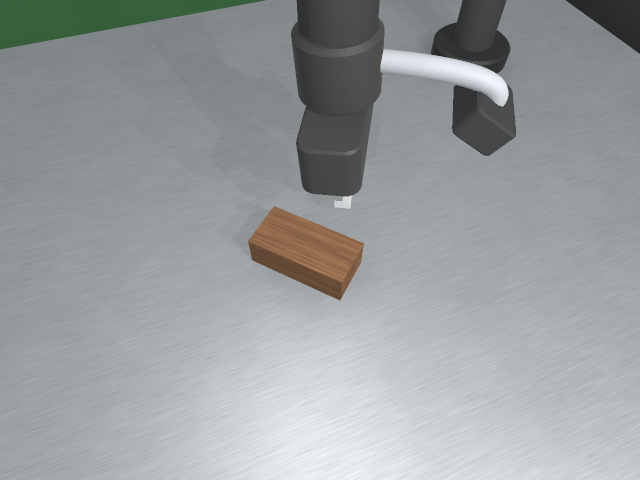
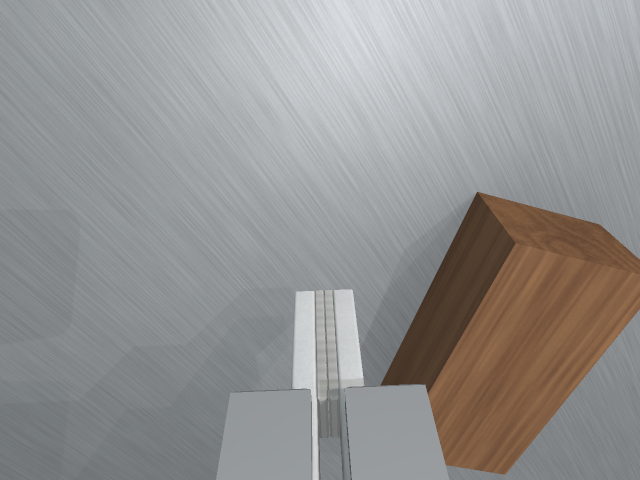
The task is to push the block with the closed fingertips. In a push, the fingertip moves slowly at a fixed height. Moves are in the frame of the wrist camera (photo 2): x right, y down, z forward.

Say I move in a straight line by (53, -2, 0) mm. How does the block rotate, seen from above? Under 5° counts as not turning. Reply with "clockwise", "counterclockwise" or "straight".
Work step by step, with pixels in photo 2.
The push goes from (324, 308) to (522, 301).
In photo 2, it goes mostly right.
The center of mass is at (492, 344). Projected to the push's height, it's at (501, 363).
The push's line passes above the center of mass.
Pushing right, above the center of mass, turns it clockwise.
Answer: clockwise

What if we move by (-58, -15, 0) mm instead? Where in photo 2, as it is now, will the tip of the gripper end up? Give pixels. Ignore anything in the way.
(107, 254)

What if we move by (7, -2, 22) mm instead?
(346, 290)

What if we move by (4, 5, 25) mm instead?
(334, 311)
